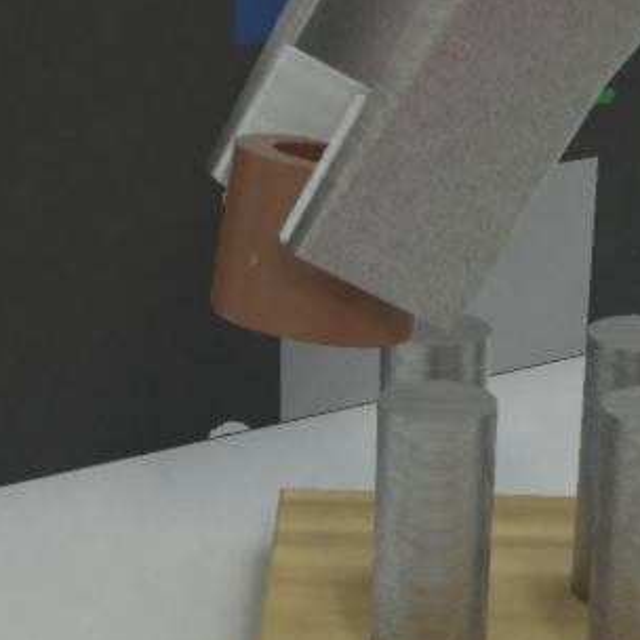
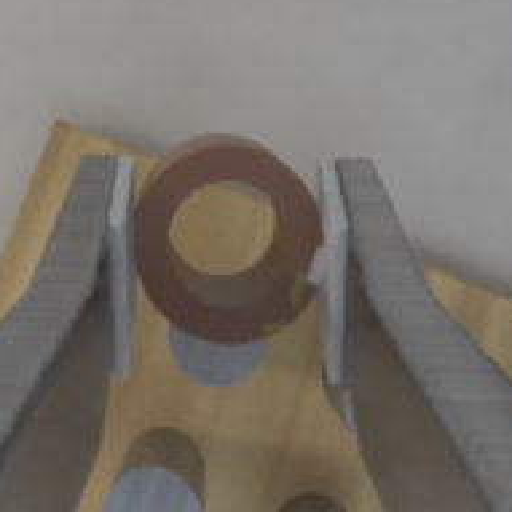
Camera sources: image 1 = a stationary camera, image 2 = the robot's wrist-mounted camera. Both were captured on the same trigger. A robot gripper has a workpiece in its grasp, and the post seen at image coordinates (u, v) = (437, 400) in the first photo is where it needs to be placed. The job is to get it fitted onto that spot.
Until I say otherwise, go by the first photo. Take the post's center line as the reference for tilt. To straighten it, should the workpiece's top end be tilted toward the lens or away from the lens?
Toward the lens, 6.0 degrees.
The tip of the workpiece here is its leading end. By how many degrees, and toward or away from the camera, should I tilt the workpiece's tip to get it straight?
6.0 degrees, away from the camera.
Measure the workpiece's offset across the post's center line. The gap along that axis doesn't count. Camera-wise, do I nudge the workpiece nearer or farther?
farther
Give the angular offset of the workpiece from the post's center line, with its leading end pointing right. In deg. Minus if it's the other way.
-8.1
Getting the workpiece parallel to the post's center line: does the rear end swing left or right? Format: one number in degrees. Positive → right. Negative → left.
-8.1
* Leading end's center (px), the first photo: (312, 319)
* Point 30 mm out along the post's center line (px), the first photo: (448, 115)
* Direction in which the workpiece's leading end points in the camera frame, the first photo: [-0.15, 0.94, 0.31]
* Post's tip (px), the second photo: (217, 333)
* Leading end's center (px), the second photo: (220, 219)
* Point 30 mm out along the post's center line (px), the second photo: (218, 355)
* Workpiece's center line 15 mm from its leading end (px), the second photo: (228, 241)
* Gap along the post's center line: 10 mm
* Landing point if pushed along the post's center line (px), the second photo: (220, 221)
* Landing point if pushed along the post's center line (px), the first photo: (310, 412)
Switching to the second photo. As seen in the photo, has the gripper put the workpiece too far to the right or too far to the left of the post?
It has put it too far to the right.
